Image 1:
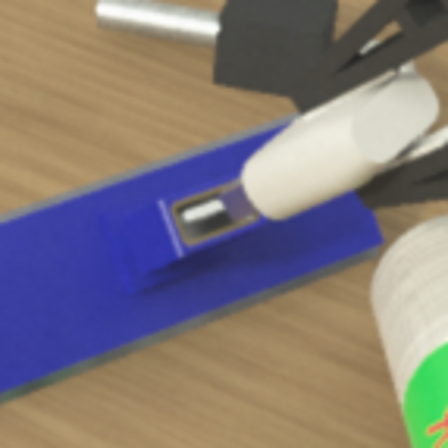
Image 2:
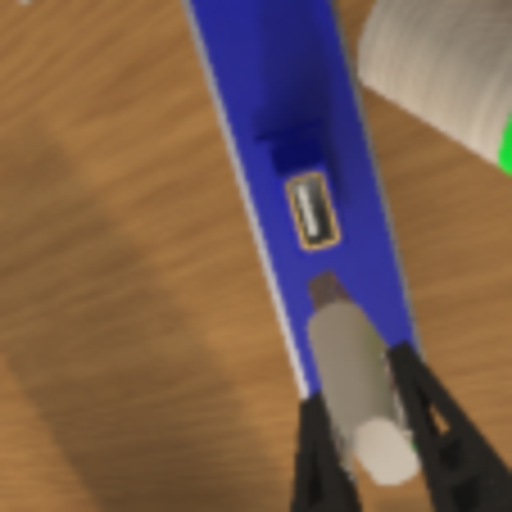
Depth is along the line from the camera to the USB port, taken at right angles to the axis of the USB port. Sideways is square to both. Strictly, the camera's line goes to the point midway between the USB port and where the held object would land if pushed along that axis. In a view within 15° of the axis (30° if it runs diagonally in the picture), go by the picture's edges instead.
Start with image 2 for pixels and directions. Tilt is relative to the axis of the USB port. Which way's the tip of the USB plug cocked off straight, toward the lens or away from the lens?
Toward
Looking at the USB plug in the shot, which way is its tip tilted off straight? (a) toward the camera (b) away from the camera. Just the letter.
a
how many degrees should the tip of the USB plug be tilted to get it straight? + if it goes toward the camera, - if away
-6°
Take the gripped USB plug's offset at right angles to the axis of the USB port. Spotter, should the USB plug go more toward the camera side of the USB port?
Yes
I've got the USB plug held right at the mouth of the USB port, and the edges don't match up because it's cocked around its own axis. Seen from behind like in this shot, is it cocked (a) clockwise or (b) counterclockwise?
b
